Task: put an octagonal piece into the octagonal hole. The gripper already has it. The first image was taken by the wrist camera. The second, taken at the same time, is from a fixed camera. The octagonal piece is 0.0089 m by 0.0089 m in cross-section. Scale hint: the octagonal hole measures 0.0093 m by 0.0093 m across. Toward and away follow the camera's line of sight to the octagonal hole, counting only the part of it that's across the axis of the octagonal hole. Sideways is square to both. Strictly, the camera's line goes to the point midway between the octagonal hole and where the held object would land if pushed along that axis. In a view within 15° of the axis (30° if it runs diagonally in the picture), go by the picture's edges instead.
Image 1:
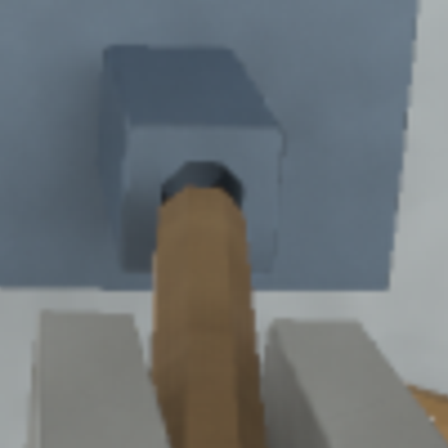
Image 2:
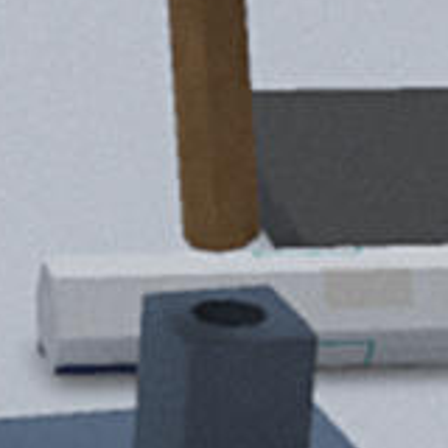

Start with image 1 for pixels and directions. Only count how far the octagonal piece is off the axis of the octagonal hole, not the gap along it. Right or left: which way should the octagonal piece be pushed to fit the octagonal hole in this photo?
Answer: It should be pushed to the right.

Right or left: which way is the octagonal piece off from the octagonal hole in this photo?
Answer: It's off to the left.

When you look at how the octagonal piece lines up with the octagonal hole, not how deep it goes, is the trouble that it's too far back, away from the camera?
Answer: No

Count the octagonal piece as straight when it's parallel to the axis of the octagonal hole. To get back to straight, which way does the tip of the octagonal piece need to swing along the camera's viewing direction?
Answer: Toward the camera

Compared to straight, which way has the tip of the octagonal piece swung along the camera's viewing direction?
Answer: Away from the camera

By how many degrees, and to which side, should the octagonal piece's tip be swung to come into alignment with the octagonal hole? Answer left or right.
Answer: 6 degrees, left

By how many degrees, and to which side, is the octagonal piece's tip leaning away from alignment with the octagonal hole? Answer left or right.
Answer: 6 degrees, right

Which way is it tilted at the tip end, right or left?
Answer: right
